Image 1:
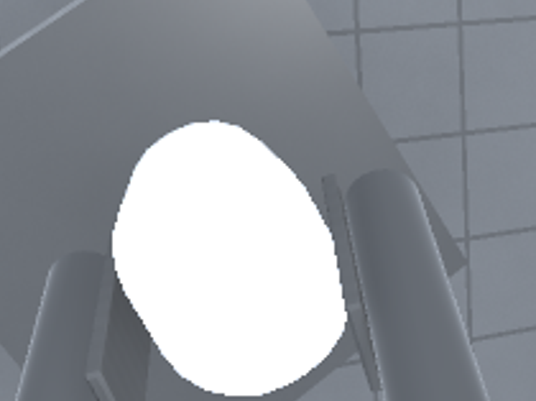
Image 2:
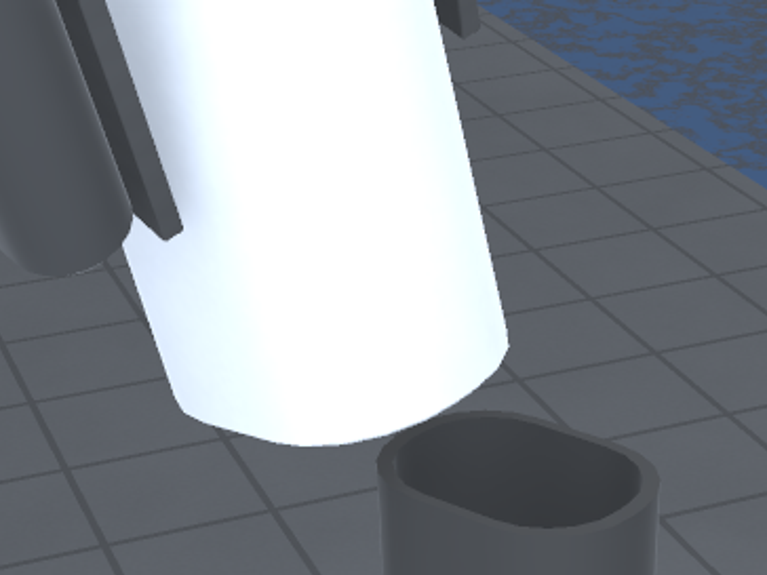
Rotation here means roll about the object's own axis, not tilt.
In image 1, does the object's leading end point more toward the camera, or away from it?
Away

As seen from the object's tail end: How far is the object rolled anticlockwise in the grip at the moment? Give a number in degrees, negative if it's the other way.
13

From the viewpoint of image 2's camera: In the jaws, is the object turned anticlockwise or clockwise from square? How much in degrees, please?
Anticlockwise, 13°

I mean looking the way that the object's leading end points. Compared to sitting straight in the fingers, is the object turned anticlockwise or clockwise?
Anticlockwise

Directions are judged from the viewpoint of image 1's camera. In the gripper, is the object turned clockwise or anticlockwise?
Anticlockwise

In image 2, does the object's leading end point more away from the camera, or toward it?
Away
